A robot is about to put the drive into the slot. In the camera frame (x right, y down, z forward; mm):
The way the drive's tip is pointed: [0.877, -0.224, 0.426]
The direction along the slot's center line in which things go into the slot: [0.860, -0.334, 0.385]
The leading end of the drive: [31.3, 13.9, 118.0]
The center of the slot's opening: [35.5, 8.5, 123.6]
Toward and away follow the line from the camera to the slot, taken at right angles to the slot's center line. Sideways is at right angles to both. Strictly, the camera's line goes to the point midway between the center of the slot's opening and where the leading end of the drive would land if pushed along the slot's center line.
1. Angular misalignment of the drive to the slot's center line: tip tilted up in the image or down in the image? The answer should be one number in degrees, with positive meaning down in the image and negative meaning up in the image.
+5
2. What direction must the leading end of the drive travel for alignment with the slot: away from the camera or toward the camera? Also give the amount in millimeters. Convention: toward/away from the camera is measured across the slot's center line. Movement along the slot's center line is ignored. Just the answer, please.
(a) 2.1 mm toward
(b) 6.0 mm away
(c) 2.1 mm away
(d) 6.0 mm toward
c
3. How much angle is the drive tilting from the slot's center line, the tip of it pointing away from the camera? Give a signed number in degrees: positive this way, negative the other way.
+4
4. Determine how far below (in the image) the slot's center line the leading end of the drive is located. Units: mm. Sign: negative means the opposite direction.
+4.1
